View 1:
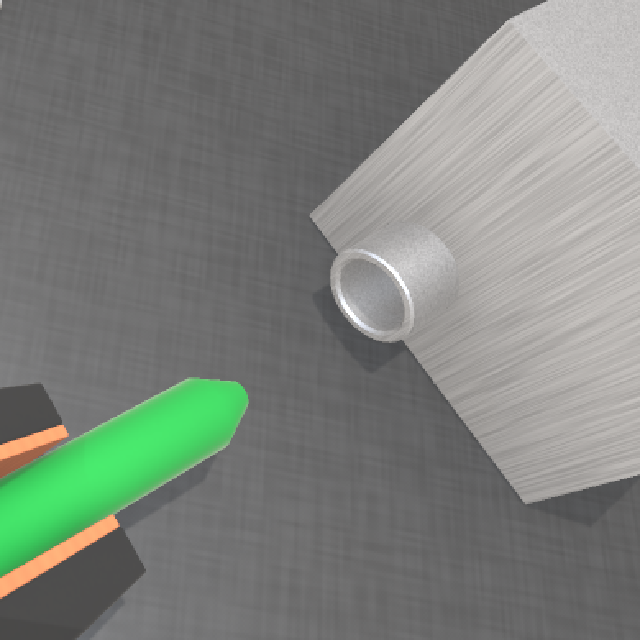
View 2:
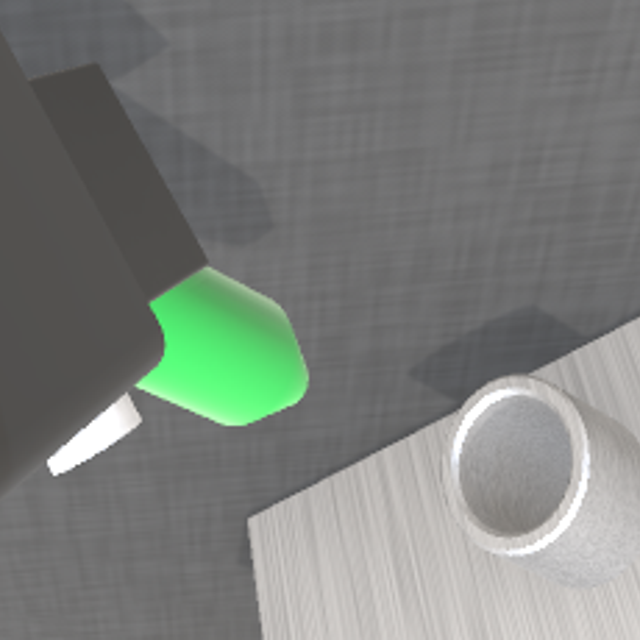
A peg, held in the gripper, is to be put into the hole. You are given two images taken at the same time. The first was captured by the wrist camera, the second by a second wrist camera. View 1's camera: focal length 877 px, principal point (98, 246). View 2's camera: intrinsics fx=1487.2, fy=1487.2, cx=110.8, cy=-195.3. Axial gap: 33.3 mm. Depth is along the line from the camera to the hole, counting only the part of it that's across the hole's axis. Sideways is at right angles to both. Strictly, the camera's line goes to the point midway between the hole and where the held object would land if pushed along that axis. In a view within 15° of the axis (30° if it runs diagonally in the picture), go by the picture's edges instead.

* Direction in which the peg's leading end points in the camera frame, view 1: [0.81, -0.33, 0.49]
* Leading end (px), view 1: (238, 394)
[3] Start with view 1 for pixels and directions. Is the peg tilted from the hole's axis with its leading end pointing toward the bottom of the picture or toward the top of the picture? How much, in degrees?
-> Down, 3 degrees
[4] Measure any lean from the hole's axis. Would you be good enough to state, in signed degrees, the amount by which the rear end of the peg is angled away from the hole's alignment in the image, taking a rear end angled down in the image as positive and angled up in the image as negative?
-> -3°
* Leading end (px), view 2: (288, 381)
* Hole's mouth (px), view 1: (368, 297)
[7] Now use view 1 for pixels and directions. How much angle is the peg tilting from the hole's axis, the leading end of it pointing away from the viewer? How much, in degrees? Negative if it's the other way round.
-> +4
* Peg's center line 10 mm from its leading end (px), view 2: (220, 348)
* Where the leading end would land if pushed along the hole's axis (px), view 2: (503, 490)
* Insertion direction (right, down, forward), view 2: [0.71, 0.52, 0.48]
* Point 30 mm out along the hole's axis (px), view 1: (241, 379)
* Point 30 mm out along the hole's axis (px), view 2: (321, 361)
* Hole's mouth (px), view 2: (510, 460)
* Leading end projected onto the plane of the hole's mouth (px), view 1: (382, 300)
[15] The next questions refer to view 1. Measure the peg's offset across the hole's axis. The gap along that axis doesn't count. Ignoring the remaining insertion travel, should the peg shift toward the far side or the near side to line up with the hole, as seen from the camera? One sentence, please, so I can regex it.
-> It should shift toward the far side.
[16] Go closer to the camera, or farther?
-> Farther.
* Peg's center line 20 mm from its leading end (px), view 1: (134, 453)
